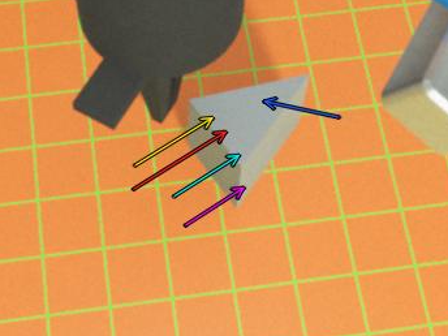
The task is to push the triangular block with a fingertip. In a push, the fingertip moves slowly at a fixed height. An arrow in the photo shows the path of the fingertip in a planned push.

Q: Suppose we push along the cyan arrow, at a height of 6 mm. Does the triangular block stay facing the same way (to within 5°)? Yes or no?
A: Yes

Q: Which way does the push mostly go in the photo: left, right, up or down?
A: right

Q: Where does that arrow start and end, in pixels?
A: From [174, 196] to [238, 155]
